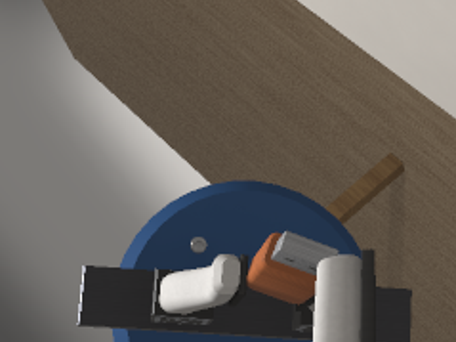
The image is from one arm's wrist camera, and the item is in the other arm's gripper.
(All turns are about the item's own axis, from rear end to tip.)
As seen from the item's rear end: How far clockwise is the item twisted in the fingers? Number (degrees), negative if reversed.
-16
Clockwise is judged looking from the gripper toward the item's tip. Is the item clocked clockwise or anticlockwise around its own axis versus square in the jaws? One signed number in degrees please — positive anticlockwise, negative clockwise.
16
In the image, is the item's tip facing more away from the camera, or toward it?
toward
